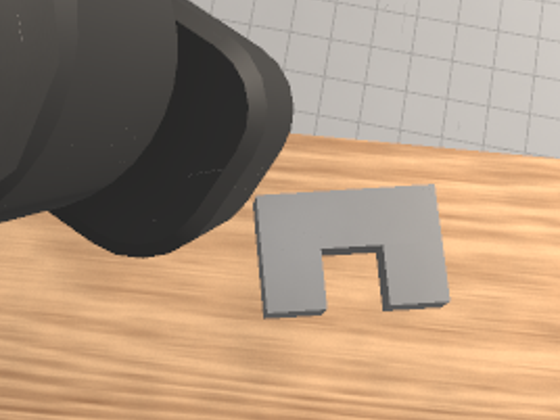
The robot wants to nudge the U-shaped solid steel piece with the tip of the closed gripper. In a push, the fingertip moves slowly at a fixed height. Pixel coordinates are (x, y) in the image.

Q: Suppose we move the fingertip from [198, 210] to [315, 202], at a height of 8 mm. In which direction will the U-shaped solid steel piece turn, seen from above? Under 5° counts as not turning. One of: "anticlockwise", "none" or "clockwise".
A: clockwise

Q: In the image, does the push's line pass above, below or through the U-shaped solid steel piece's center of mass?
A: Above it
